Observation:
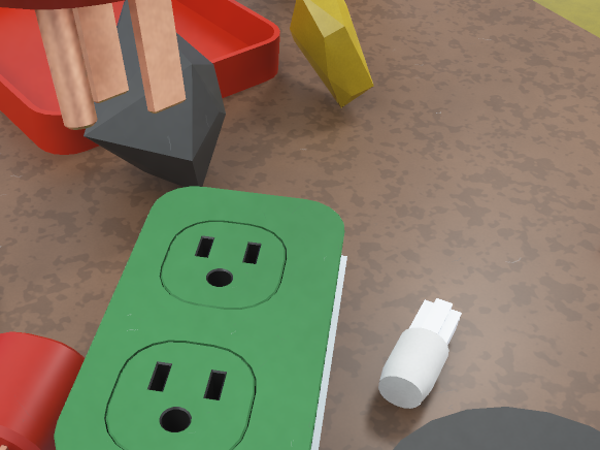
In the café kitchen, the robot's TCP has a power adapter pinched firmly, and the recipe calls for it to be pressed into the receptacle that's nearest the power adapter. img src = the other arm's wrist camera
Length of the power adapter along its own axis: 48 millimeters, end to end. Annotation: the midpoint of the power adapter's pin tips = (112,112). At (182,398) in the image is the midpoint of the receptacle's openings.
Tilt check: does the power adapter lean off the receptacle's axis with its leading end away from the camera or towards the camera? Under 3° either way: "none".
towards
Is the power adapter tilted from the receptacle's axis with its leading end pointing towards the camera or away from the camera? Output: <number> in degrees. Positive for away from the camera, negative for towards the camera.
-14
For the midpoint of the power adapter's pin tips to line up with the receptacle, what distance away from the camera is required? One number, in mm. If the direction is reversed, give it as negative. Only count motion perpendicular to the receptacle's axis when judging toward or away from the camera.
-2
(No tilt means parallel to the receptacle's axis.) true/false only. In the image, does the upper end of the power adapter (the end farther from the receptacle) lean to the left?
true
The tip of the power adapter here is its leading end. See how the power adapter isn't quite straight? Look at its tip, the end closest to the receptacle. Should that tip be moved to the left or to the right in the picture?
Left
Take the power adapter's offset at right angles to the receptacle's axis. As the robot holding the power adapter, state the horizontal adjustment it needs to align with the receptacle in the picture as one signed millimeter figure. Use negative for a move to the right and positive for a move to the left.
-6 mm
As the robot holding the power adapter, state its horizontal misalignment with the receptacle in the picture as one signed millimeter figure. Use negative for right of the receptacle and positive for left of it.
+6 mm
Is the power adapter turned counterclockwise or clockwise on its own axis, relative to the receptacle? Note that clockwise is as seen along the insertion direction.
clockwise
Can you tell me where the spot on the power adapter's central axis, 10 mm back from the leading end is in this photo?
(96,38)
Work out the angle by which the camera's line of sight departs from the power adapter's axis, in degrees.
75
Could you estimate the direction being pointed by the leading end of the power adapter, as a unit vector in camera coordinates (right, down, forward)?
[0.10, 0.78, 0.62]
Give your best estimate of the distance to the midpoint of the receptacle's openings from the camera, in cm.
15.6 cm
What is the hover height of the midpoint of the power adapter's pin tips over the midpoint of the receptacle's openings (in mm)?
66
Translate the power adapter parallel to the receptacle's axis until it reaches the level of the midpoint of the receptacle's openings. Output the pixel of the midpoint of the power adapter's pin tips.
(154,394)
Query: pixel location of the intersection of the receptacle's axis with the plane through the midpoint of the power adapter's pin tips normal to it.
(154,117)
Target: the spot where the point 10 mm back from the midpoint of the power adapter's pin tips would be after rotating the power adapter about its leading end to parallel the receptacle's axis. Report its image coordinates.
(102,43)
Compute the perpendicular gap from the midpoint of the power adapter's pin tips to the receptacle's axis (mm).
6
